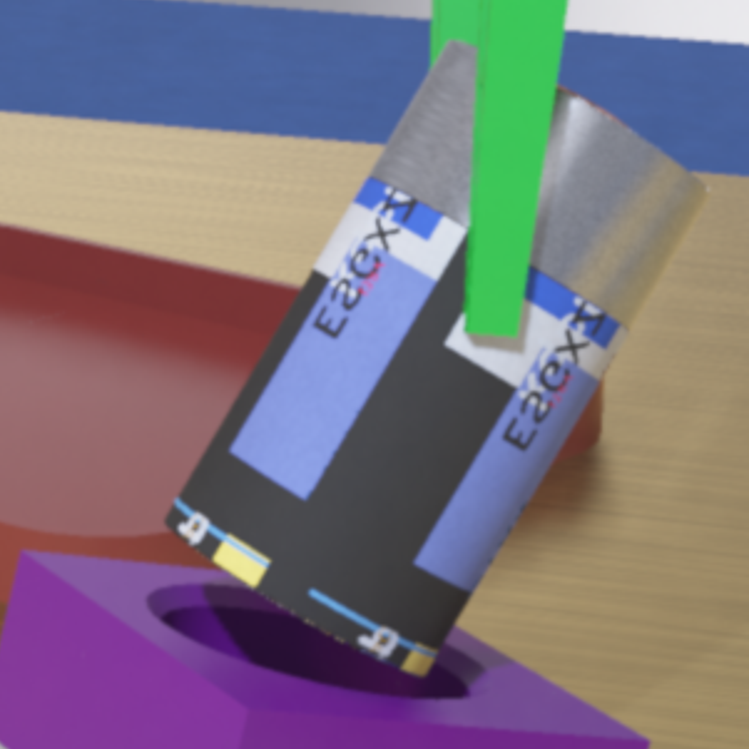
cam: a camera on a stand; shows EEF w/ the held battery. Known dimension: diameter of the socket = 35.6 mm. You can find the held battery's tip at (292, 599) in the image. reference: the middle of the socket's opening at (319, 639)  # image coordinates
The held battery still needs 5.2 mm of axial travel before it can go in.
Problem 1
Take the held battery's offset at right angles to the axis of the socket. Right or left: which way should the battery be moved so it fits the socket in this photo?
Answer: right
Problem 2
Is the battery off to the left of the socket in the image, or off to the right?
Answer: It's off to the left.
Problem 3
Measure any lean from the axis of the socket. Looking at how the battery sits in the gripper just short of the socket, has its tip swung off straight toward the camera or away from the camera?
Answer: Its tip has swung 8° toward the camera.
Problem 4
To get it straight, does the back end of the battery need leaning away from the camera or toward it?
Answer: Toward the camera
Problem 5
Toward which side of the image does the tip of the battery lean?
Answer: Left
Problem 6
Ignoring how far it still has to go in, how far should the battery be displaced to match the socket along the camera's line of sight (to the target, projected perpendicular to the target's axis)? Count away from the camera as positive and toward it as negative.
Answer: +6.8 mm
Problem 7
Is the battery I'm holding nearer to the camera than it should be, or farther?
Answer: It's nearer than it should be.
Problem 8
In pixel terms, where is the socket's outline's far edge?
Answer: (326, 605)
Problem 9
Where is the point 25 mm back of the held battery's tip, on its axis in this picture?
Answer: (410, 402)
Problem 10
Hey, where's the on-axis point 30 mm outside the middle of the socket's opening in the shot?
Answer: (383, 380)
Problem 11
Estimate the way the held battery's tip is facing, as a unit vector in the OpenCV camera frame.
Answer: [-0.51, 0.86, 0.04]
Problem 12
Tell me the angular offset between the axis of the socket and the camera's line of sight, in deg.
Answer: 77°
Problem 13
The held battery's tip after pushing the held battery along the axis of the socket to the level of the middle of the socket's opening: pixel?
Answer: (281, 644)
